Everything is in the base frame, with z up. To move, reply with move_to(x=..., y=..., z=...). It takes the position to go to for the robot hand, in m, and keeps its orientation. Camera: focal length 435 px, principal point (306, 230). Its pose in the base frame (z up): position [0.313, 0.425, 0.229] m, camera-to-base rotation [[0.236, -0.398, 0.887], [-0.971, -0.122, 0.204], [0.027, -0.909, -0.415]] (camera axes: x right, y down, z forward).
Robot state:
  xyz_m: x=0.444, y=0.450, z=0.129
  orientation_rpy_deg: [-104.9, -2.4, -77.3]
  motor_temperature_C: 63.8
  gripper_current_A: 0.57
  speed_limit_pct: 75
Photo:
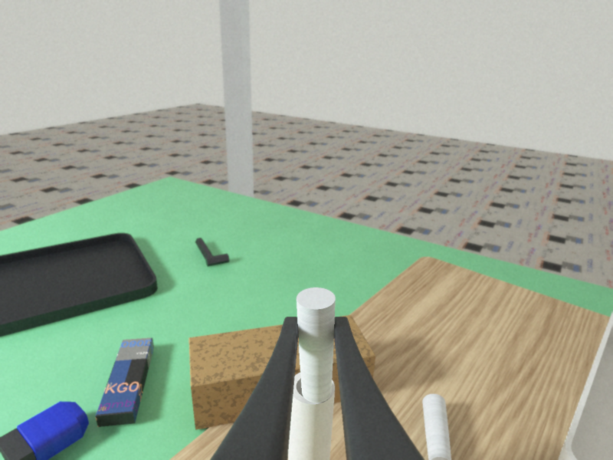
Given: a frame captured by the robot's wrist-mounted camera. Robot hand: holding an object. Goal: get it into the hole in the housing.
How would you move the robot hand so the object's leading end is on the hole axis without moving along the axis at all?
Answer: move_to(x=0.449, y=0.453, z=0.129)
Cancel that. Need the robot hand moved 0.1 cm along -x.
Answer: move_to(x=0.443, y=0.450, z=0.129)
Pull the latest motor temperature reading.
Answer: 63.8 C
